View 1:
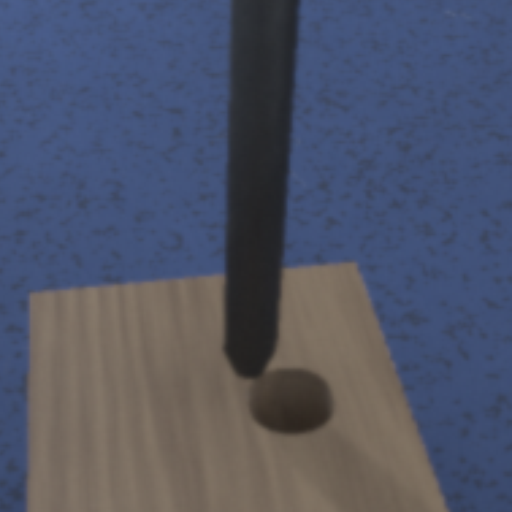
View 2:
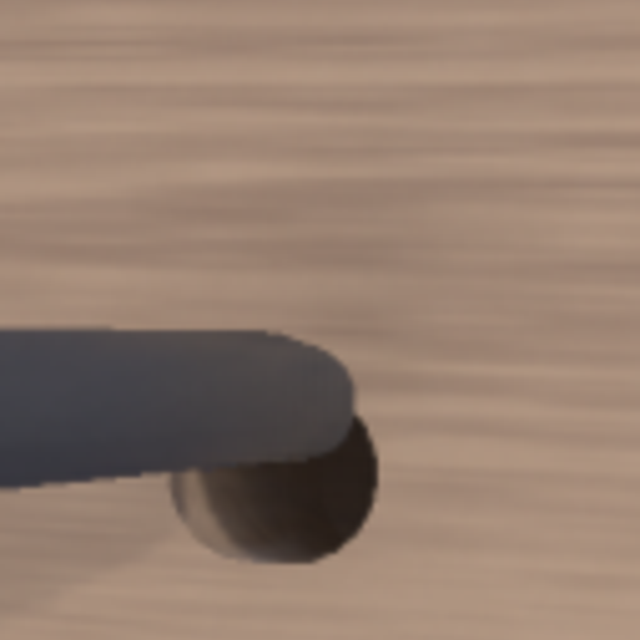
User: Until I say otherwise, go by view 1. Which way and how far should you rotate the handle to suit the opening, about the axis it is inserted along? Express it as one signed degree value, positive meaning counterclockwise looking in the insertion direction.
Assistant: +17°
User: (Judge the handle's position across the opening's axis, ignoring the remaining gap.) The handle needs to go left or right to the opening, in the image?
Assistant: Right
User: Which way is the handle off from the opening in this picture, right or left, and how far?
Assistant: Left, 5.5 mm
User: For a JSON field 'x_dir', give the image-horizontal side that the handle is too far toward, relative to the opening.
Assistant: left
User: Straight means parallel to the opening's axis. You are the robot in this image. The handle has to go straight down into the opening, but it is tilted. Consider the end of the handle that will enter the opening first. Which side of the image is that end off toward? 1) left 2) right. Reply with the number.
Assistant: 1
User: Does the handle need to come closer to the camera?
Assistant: Yes.
